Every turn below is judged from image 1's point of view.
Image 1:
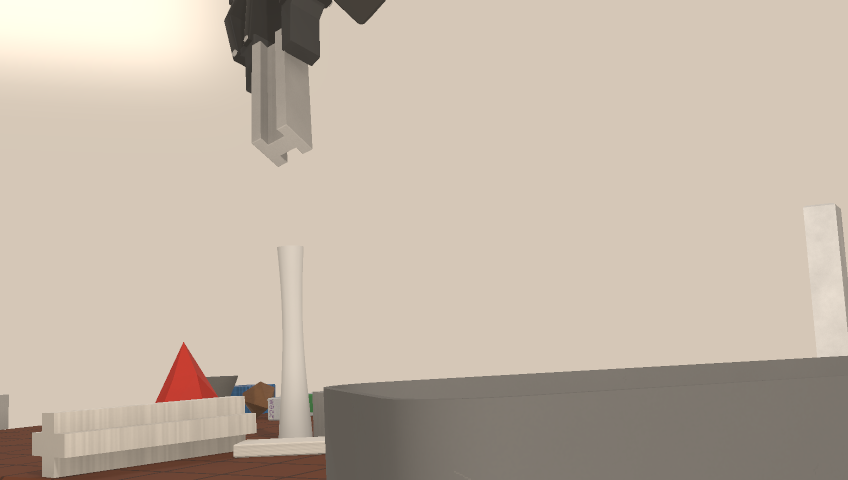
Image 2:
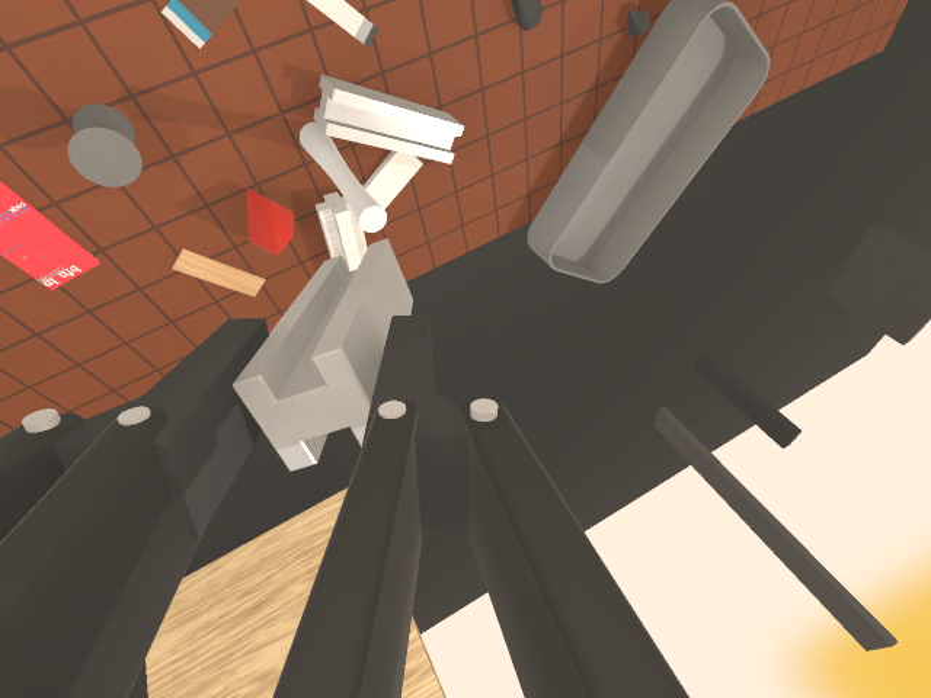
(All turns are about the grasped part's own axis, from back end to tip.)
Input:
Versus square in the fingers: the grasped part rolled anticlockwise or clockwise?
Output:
clockwise
